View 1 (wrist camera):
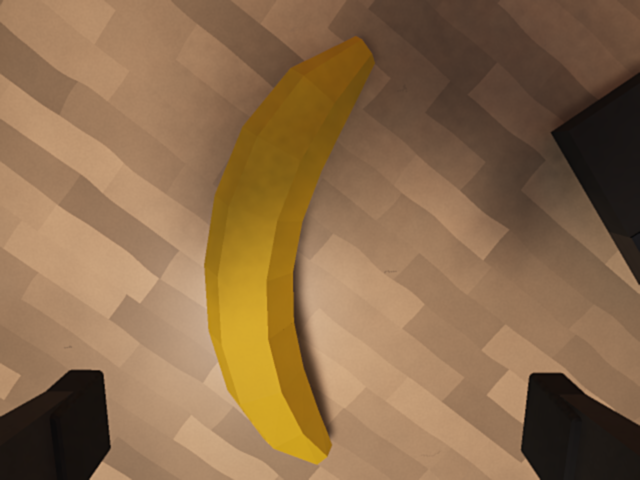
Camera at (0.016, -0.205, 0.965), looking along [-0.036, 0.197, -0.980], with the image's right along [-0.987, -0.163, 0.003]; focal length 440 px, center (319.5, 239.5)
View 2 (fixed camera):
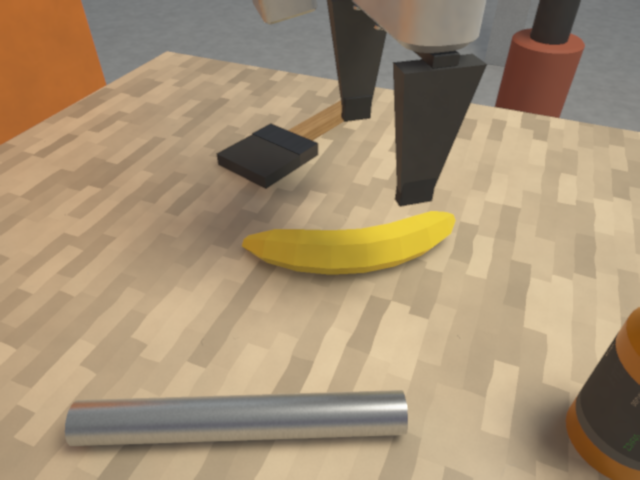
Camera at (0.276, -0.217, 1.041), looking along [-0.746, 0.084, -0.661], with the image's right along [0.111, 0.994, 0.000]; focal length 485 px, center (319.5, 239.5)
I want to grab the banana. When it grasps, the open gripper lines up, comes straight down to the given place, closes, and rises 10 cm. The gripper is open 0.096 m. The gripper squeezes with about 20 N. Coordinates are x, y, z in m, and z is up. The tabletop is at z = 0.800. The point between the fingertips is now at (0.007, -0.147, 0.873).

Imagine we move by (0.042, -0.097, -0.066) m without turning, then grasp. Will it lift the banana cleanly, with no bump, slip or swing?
No.

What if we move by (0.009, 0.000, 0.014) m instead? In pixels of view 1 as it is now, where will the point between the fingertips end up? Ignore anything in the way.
(269, 446)
